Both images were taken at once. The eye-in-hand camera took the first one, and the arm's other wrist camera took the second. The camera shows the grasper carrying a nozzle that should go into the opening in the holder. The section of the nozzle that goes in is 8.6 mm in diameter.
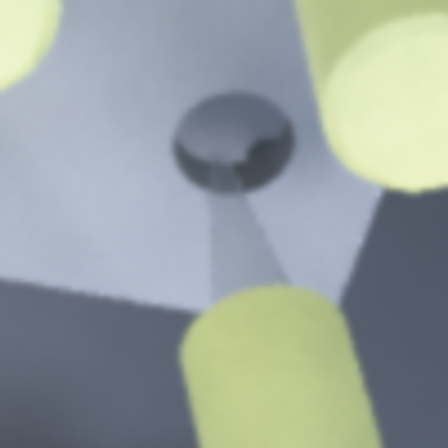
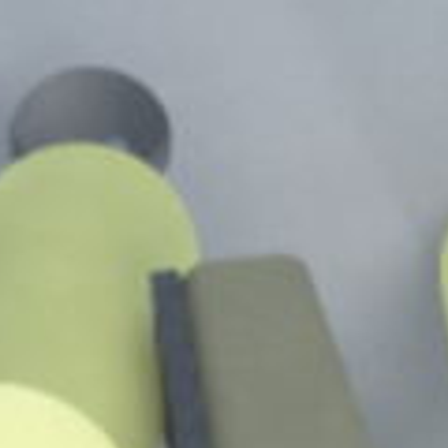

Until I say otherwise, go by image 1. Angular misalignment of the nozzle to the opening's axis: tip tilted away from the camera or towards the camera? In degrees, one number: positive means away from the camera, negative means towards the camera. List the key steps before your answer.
Tip at (216,158)
30 mm back along its center line: (275,388)
If it were straight, that would be at (246,353)
The difference has a component of 42.2 px away from the camera
At about 8.91 px/mm, that's 42.2 / 8.91 = 4.7 mm
Its back end leans asin(4.7 / 30) = 9° that way, so its tip points towards the camera
Answer: -9

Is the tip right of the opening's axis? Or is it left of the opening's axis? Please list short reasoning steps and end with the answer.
Tip at (216,158), opening at (233,144)
Gap along the axis ≈ 1.9 mm
Pushed straight in, it lands at (214,147)
Its miss has a component of 19.3 px left
Scale that way ≈ 10.33 px/mm
Offset = 19.3 / 10.33 = 1.9 mm
Answer: Left

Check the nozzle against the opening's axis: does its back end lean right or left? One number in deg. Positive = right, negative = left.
4
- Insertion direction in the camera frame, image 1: [-0.14, -0.61, 0.78]
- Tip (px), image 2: (116,150)
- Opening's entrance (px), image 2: (90,141)
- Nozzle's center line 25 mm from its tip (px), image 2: (81,255)
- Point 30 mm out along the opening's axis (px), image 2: (85,334)
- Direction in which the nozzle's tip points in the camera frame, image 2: [0.11, -0.23, 0.97]
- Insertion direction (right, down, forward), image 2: [0.02, -0.37, 0.93]
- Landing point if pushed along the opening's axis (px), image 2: (116,139)

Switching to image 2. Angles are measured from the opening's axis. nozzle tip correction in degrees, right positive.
-5

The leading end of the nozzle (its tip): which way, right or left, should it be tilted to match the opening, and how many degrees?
Left, 5°
